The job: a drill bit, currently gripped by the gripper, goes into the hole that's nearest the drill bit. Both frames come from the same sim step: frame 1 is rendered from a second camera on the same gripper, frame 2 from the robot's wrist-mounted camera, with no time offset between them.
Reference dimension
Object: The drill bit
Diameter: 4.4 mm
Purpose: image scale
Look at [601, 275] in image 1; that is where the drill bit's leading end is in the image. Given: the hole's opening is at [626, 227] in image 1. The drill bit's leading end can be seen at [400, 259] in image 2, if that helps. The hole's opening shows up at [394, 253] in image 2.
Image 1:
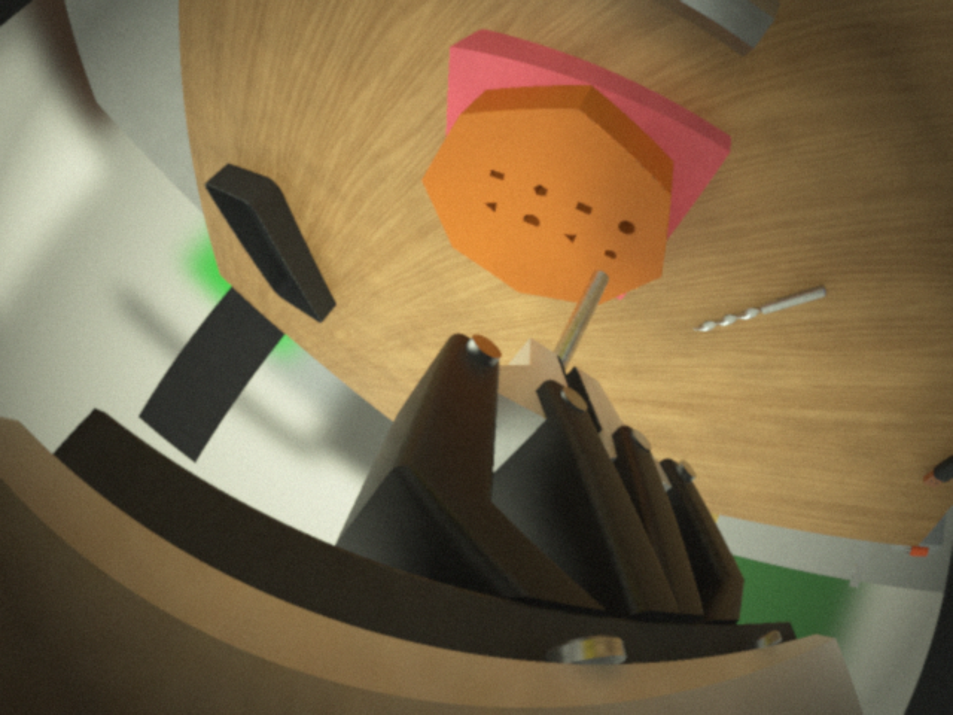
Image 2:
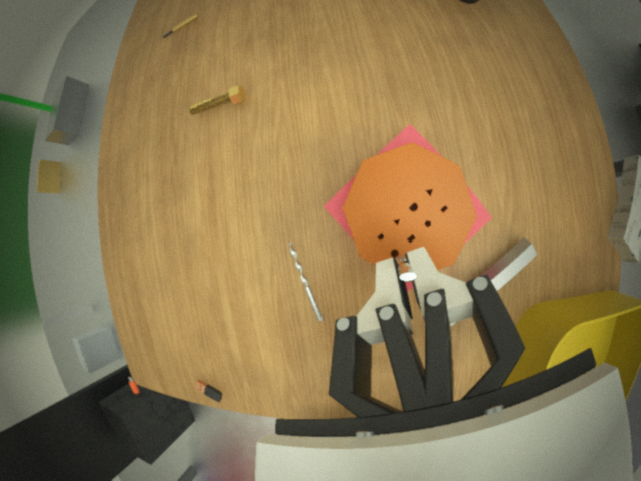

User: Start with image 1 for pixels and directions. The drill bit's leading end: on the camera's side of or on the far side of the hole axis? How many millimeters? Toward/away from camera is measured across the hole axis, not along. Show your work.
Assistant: Leading end at [601, 275], hole at [626, 227]
Gap along the axis ≈ 22.4 mm
Pushed straight in, it lands at [617, 218]
Its miss has a component of 5.7 px towards the camera
Scale that way ≈ 2.62 px/mm
Offset = 5.7 / 2.62 = 2.2 mm
Final answer: camera's side, 2.2 mm

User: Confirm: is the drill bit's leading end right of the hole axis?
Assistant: no

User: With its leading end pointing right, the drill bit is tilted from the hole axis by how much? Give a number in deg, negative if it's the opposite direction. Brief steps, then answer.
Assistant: Leading end at [601, 275]
20 mm back along its center line: [569, 341]
If it were straight, that would be at [580, 342]
The difference has a component of 11.4 px left
At about 4.55 px/mm, that's 11.4 / 4.55 = 2.5 mm
Its rear end leans asin(2.5 / 20) = 7° that way, so its leading end points right
Final answer: 7

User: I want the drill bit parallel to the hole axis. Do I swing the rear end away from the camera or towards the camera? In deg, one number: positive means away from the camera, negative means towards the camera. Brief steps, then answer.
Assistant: Leading end at [601, 275]
20 mm back along its center line: [569, 341]
If it were straight, that would be at [580, 342]
The difference has a component of 3.5 px away from the camera
At about 2.32 px/mm, that's 3.5 / 2.32 = 1.5 mm
Its rear end leans asin(1.5 / 20) = 4° that way, so its leading end points towards the camera
Final answer: -4

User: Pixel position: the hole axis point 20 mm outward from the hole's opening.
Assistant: [614, 277]

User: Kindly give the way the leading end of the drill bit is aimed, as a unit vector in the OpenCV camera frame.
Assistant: [0.49, -0.83, 0.25]

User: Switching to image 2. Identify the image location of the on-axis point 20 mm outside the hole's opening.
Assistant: [393, 260]

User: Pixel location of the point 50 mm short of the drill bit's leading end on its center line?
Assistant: [405, 270]

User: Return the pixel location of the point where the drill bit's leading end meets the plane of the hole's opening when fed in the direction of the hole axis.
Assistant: [400, 251]

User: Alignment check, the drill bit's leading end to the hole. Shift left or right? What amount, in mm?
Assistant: left, 3.6 mm

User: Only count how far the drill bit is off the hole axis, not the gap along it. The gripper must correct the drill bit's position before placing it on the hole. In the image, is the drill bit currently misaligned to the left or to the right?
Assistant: To the right

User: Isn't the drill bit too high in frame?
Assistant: Yes
